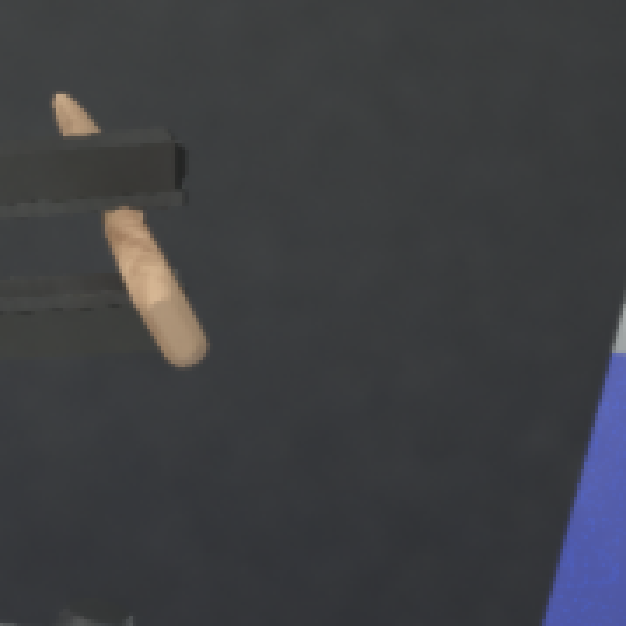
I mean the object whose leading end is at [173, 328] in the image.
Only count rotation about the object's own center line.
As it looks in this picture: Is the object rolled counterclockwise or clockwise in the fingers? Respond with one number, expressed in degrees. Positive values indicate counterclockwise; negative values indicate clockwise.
+27.3
